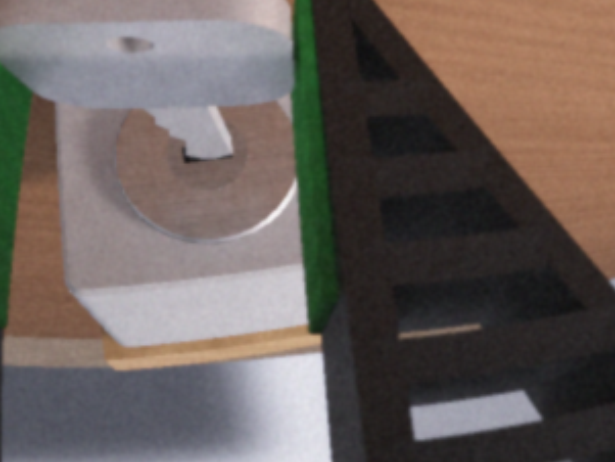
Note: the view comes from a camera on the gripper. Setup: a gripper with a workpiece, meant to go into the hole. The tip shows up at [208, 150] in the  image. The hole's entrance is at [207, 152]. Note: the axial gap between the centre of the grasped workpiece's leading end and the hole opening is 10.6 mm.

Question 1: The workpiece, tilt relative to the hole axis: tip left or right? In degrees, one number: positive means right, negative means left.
6

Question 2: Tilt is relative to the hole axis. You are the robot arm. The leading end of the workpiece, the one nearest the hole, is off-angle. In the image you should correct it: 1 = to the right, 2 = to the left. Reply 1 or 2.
2

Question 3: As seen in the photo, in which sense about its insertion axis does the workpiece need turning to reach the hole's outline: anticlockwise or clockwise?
anticlockwise

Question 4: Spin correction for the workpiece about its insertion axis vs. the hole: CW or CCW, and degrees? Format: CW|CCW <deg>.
CCW 7

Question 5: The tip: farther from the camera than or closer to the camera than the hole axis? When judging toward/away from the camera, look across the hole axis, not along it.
closer

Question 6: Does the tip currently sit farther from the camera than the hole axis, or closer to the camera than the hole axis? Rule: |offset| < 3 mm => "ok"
closer

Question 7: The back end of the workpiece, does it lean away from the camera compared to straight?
No

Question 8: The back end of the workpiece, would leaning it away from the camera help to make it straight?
Yes
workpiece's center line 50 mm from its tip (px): [140, 42]
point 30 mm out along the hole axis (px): [197, 59]
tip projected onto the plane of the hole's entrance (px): [211, 177]
